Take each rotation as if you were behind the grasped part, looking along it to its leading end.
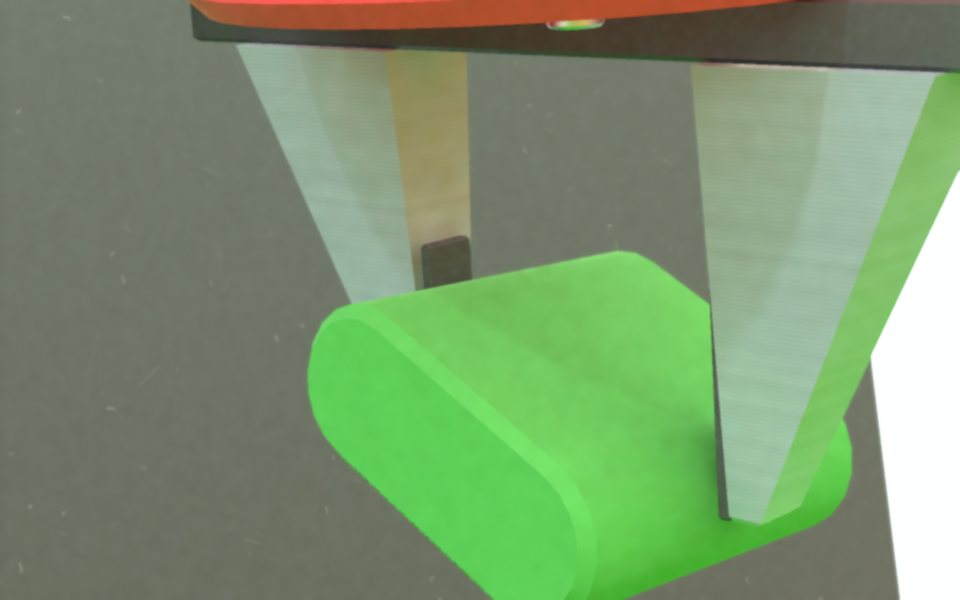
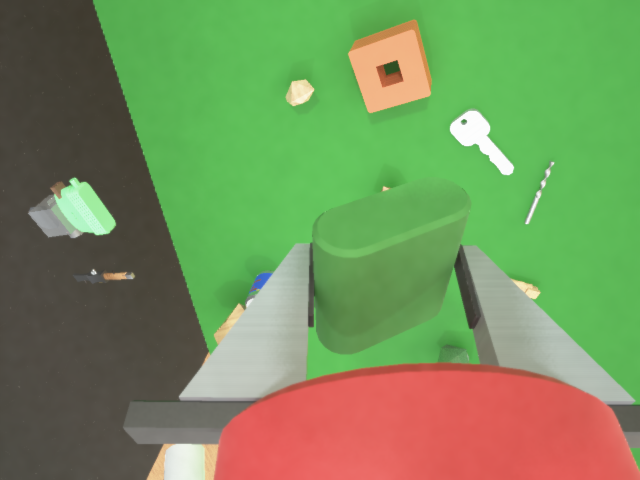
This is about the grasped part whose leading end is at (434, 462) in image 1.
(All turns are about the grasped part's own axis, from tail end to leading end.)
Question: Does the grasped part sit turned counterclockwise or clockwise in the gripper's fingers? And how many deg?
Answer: counterclockwise, 26°
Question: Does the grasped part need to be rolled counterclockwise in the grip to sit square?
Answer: no
